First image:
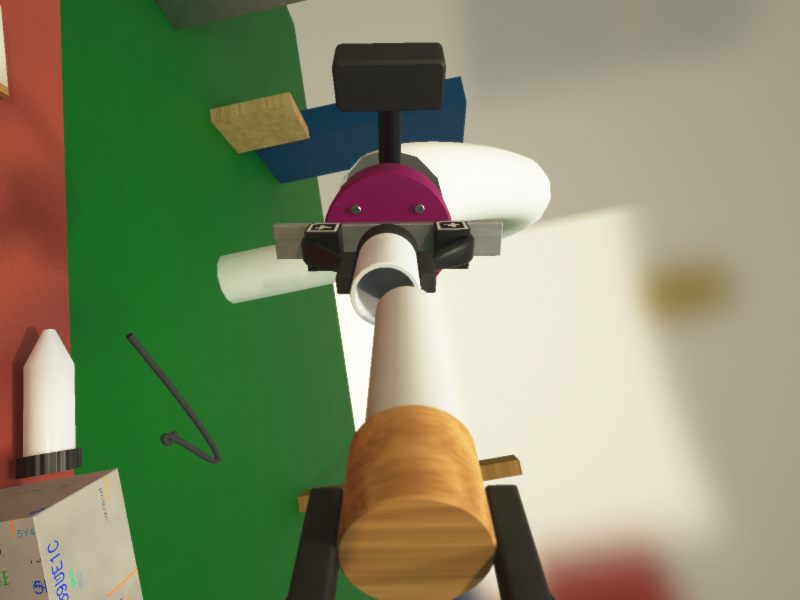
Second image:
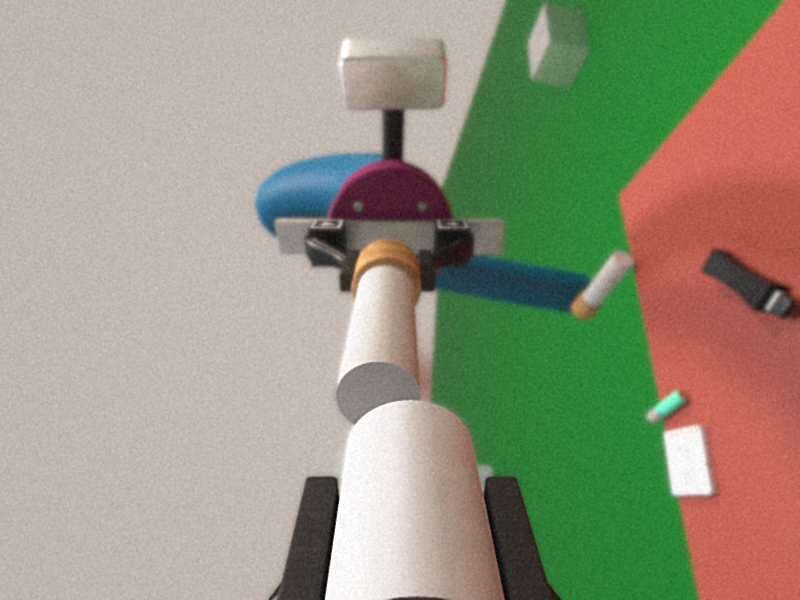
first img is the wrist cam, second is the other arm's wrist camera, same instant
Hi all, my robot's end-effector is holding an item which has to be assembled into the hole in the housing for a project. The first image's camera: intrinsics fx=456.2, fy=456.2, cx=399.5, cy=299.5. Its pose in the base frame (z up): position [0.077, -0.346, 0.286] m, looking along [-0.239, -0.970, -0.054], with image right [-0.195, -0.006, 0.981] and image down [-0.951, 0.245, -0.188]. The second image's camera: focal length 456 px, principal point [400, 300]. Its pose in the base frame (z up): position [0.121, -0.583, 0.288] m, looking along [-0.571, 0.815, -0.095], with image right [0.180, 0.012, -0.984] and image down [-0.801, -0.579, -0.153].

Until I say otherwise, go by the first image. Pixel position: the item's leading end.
[406, 314]

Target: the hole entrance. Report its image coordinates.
[385, 296]

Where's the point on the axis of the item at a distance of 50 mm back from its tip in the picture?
[410, 401]

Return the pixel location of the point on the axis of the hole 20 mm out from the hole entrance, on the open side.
[384, 319]

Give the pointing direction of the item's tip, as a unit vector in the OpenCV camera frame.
[-0.01, -0.42, 0.91]

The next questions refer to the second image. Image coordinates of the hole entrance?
[410, 449]

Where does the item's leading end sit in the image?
[378, 398]

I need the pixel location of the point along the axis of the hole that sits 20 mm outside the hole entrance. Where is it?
[408, 394]

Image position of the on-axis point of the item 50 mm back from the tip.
[384, 311]

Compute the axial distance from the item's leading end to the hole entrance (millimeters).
18 mm

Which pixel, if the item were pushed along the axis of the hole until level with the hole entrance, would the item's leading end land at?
[374, 448]

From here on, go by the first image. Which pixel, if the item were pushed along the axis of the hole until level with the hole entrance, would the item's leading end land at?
[405, 294]

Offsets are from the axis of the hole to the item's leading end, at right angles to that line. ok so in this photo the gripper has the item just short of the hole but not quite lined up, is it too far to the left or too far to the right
too far to the right

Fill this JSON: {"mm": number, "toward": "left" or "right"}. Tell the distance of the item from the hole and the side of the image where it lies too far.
{"mm": 8, "toward": "right"}

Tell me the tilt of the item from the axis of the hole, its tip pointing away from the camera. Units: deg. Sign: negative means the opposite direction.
-1

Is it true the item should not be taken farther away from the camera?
No

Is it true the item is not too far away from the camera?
Yes

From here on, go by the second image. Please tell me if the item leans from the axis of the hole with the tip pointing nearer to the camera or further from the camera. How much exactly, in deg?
Nearer, 1°

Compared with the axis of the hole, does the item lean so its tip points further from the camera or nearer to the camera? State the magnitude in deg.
Nearer, 1°
